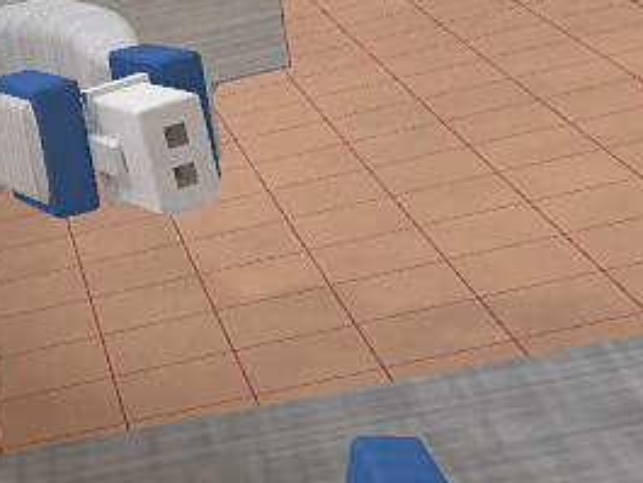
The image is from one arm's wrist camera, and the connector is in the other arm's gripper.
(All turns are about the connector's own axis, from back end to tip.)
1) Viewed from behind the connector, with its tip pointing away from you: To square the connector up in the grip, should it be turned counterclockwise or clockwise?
Counterclockwise
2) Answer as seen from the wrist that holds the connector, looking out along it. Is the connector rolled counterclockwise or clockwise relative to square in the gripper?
Clockwise
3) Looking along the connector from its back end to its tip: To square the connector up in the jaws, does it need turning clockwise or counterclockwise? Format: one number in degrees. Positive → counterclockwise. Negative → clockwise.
4
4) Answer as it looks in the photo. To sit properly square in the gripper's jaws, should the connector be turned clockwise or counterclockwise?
Clockwise
